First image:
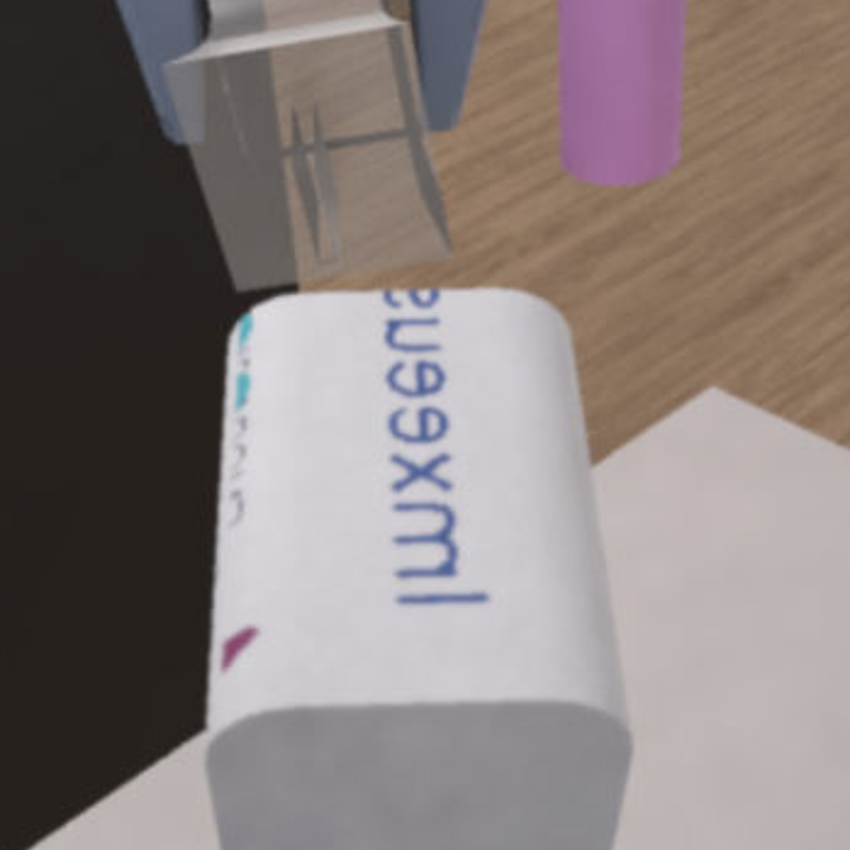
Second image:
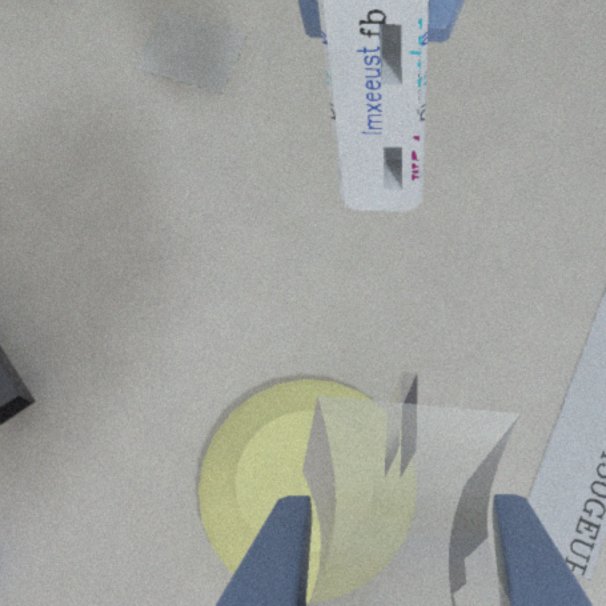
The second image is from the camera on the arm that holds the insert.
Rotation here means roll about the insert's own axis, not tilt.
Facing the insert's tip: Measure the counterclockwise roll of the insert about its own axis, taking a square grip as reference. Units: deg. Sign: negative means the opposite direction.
9.6
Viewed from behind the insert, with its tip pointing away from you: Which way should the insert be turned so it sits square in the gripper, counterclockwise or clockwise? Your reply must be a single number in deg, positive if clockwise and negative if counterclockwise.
-9.6
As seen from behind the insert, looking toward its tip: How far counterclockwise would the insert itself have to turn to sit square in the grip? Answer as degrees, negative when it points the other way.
9.6
